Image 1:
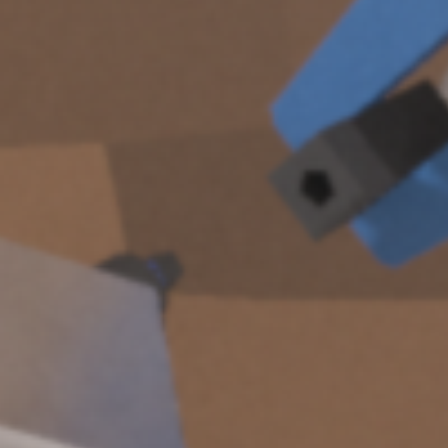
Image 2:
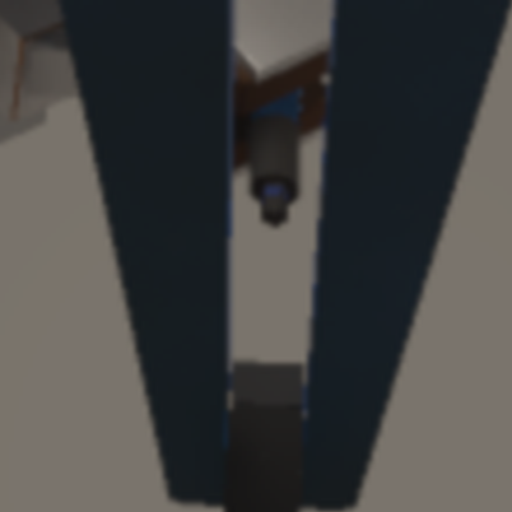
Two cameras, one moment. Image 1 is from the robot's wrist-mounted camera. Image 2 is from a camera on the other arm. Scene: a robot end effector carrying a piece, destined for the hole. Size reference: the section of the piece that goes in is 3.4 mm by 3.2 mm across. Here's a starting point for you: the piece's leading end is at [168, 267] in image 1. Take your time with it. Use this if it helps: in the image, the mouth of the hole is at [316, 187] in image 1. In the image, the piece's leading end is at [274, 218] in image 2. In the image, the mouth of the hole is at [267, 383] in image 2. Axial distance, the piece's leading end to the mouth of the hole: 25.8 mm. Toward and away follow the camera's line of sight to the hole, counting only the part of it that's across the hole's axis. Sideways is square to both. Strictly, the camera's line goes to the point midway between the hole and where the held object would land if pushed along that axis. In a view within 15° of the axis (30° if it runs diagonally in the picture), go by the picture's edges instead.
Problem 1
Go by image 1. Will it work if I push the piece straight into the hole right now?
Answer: Not yet. Turn the piece 11.0° clockwise, as seen from its rear end. Then push it straight in.
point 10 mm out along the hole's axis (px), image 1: [263, 216]
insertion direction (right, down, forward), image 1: [0.66, -0.30, 0.69]
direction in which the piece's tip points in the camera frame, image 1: [0.65, -0.34, 0.68]
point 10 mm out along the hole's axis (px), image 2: [270, 316]
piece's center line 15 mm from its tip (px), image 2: [275, 135]
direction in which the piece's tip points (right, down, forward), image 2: [0.01, 0.82, -0.57]
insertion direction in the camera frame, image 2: [-0.02, 0.83, -0.55]
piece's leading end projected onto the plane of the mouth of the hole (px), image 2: [267, 383]
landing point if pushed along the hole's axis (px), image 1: [316, 188]
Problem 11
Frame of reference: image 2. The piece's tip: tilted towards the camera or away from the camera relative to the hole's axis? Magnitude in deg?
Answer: towards, 1.4°
